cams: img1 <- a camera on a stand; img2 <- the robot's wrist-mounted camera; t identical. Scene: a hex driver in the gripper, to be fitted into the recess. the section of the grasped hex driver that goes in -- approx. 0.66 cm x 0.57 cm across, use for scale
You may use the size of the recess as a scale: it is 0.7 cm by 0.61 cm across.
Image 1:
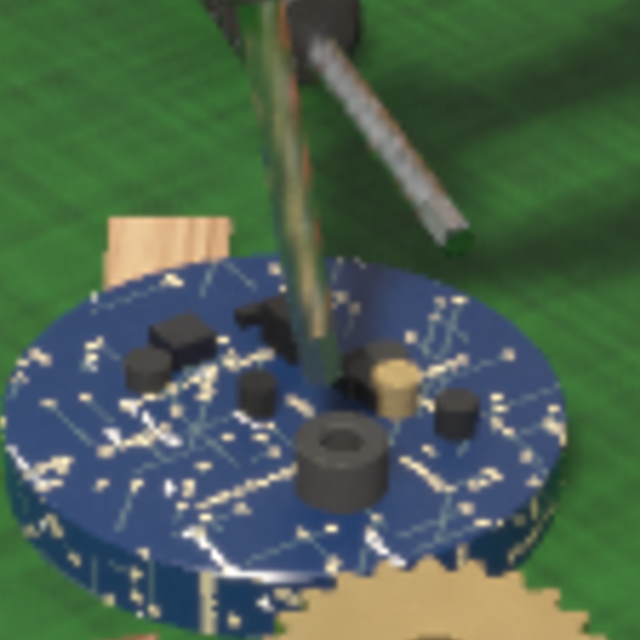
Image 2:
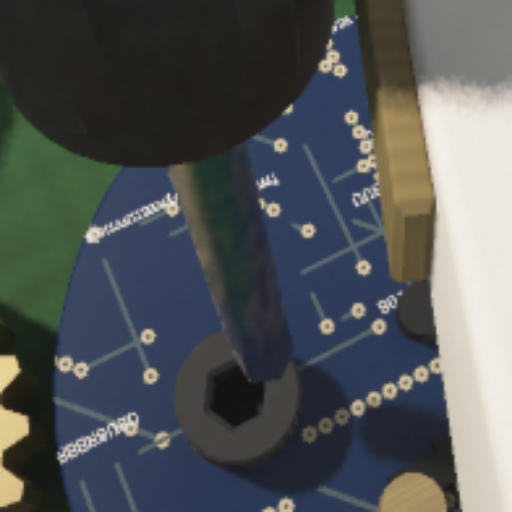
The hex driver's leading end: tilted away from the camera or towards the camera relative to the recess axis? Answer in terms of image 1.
away
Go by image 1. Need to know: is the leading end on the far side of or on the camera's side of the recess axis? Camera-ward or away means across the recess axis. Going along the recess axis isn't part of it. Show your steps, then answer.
Leading end at (321, 375), recess at (342, 437)
Gap along the axis ≈ 9.4 mm
Pushed straight in, it lands at (320, 427)
Its miss has a component of 9.7 px away from the camera
Scale that way ≈ 3.77 px/mm
Offset = 9.7 / 3.77 = 2.6 mm
Answer: far side
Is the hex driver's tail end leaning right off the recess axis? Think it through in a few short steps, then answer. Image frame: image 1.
Leading end at (321, 375)
50 mm back along its center line: (276, 104)
If it were straight, that would be at (327, 79)
The difference has a component of 50.3 px left
At about 7.05 px/mm, that's 50.3 / 7.05 = 7.1 mm
Its tail end leans asin(7.1 / 50) = 8° that way, so its leading end points right
Answer: no
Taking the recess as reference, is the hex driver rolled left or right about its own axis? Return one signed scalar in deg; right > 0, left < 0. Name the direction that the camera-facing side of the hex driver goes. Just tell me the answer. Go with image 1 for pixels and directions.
-22
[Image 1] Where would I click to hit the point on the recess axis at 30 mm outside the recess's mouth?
(346, 268)
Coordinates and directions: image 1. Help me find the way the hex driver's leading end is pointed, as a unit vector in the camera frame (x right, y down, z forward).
[0.14, 0.63, 0.76]
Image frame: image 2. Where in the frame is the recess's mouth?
(237, 394)
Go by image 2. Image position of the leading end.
(264, 355)
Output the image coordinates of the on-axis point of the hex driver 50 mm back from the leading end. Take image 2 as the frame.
(210, 165)
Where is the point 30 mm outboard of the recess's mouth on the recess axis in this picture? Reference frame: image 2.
(231, 355)
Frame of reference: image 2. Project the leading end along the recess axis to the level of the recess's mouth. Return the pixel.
(265, 367)
